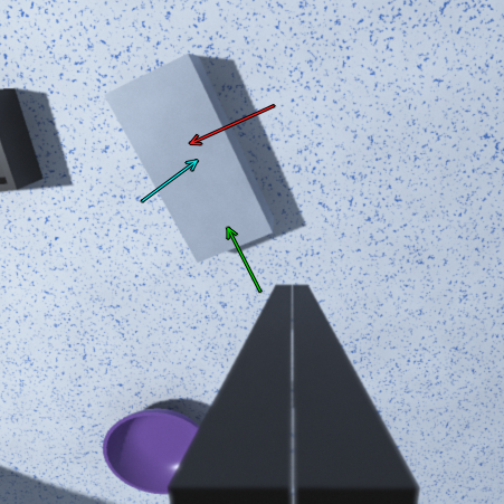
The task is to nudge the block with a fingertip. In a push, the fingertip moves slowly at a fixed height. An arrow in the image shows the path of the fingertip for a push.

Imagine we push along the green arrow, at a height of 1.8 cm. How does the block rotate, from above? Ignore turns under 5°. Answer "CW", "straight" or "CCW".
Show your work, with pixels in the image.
The push goes from [260, 291] to [228, 228].
In the image, it goes mostly up.
The center of mass is at [197, 163].
The push's line passes through the center of mass.
Pushing up, through the center of mass, slides it with almost no turn.
Answer: straight
